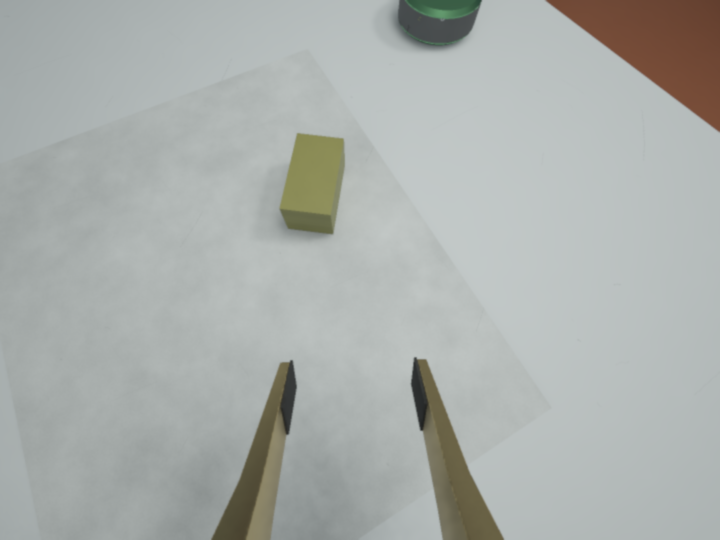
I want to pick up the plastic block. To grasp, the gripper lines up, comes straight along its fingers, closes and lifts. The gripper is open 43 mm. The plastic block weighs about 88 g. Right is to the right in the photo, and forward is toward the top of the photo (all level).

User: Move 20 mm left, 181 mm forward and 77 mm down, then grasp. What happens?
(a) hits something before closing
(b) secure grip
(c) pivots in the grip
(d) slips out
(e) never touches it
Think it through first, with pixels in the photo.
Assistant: Open fingertips: (301, 128) and (357, 127)
Their height above the table: 51 mm
Way in: clear.
Between the pads: nothing. They close 14 mm to the side of it.
Answer: e
